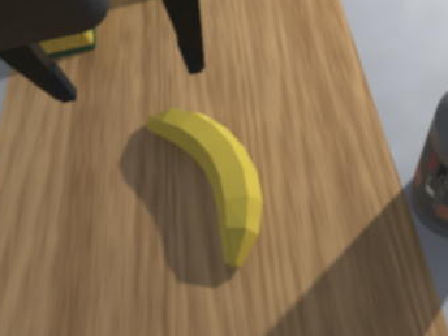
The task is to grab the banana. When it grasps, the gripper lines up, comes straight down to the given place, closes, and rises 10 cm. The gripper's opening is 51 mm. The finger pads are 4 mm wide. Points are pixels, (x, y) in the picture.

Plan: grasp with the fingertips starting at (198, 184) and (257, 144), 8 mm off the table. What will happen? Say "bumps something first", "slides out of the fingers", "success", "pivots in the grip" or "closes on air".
success
